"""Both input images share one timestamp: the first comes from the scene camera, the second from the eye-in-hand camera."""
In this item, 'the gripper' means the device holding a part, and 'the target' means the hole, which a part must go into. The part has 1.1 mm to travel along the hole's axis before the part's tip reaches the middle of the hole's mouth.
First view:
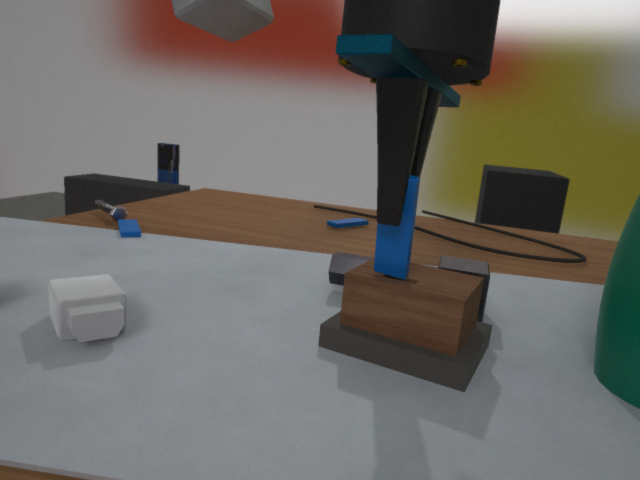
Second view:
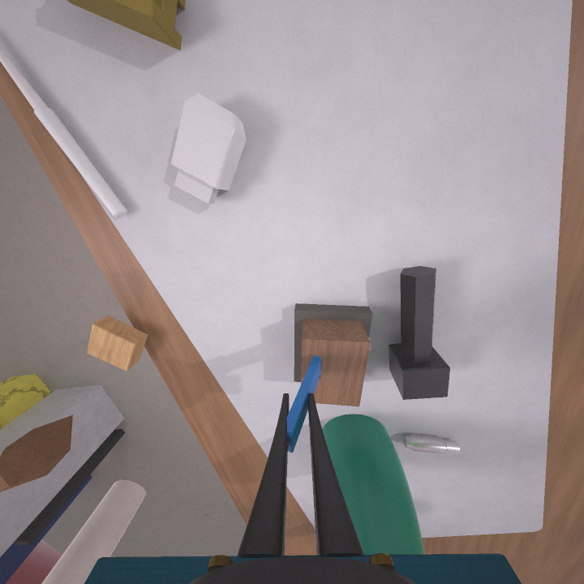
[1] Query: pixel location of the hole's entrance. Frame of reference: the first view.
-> [400, 278]
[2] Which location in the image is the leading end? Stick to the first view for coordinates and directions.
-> [390, 273]
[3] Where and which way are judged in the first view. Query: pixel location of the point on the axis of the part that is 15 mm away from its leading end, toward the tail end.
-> [393, 244]
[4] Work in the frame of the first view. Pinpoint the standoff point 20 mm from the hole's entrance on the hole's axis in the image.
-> [406, 234]
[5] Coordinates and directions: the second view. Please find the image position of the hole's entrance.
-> [316, 369]
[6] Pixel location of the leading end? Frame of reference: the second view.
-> [317, 364]
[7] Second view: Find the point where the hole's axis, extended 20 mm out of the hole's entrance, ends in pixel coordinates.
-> [317, 395]
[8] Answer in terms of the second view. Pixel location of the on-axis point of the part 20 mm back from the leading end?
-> [307, 390]
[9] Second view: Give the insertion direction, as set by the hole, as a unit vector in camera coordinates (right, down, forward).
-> [0.08, -0.38, 0.92]
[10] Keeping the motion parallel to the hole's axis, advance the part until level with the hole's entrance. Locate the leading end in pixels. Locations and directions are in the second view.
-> [317, 363]
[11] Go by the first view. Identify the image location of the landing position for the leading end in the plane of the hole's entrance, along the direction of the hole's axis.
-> [390, 276]
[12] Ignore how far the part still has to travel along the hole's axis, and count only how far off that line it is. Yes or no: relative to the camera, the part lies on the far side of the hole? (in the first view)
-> Yes
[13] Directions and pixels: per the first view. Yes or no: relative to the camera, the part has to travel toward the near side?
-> Yes
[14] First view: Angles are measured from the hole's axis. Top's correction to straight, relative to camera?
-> 17° away from the camera.
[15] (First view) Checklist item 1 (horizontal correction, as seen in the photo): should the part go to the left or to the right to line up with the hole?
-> Right
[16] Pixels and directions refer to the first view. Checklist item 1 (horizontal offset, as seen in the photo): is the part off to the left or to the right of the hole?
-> Left
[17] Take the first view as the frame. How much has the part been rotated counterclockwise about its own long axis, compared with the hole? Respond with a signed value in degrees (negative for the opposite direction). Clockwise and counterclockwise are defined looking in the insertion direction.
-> 1
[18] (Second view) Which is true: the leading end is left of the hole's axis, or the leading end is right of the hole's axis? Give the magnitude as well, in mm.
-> 0 mm
